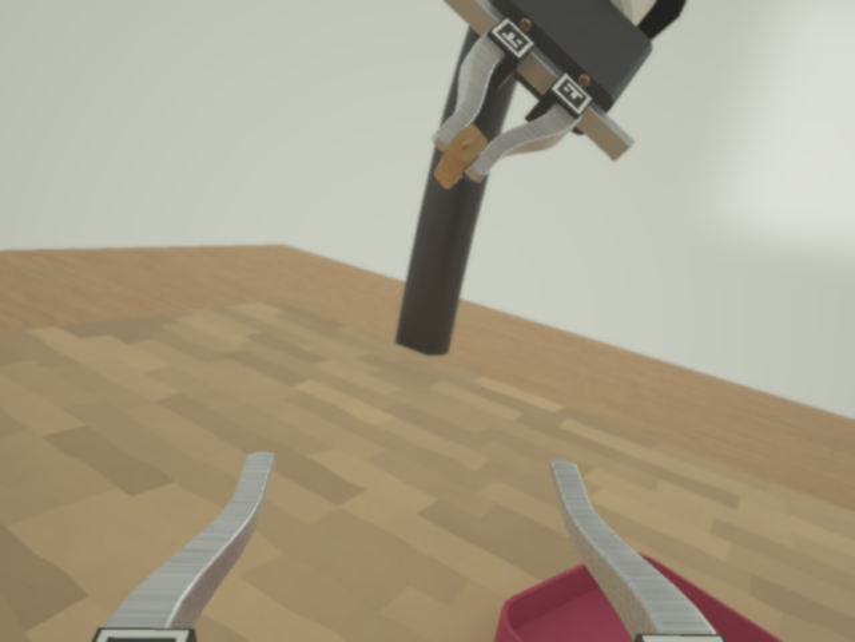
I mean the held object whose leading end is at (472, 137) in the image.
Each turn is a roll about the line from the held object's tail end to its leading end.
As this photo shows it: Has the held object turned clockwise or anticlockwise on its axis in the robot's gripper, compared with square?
Clockwise
